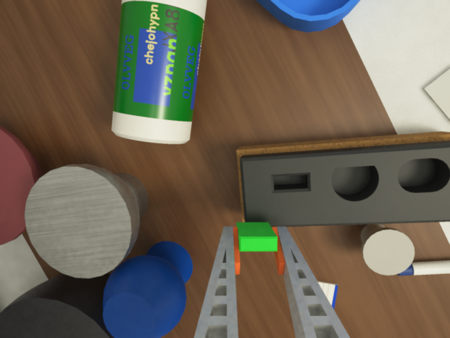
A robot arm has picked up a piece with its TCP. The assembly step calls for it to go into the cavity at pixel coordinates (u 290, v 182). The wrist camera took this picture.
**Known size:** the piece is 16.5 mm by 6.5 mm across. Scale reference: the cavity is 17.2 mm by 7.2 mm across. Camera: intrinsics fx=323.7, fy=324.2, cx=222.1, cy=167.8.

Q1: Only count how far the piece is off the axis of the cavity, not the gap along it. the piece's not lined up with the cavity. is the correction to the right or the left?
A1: to the right
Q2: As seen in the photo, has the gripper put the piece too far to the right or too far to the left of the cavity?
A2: It has put it too far to the left.
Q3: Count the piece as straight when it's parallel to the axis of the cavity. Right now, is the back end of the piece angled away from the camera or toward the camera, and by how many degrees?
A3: Toward the camera, 6.7 degrees
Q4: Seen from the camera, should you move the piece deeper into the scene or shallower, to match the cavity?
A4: Shallower
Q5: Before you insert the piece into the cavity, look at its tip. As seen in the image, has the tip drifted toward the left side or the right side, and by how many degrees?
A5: The left side, 9.1 degrees
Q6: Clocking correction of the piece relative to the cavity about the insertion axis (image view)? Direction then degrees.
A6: CCW 4.7 deg
